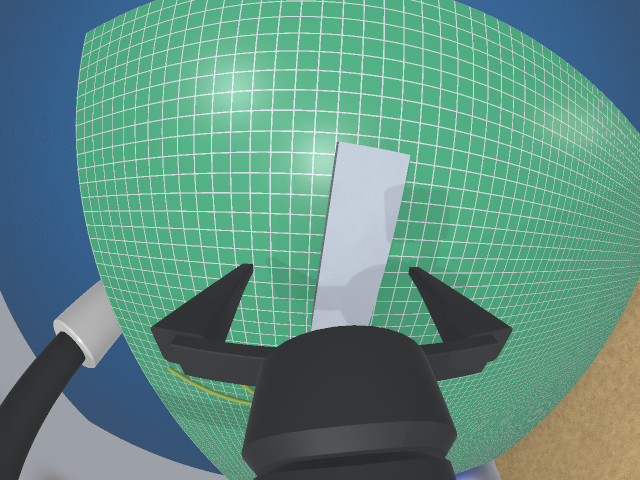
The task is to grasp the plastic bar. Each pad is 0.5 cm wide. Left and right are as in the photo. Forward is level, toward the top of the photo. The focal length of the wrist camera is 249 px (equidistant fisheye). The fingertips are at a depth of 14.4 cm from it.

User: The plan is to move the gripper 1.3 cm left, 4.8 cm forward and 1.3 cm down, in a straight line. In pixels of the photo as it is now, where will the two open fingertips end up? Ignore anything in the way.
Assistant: (230, 182) and (390, 186)

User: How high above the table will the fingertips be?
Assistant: 1.1 cm

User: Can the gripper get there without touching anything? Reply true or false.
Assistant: false
